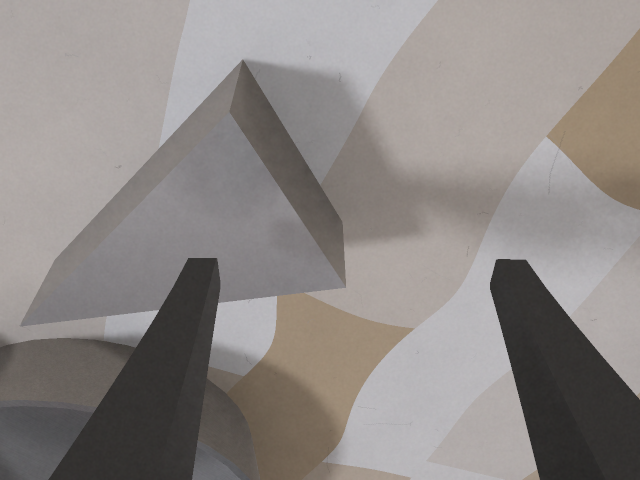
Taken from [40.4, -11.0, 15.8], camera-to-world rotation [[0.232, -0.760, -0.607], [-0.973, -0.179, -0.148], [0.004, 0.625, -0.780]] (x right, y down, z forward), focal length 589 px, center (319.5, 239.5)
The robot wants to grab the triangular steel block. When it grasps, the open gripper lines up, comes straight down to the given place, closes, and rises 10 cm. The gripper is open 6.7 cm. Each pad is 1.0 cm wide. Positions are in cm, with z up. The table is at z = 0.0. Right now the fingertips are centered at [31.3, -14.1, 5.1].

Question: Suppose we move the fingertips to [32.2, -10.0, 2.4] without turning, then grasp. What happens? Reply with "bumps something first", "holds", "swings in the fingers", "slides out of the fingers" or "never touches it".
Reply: slides out of the fingers
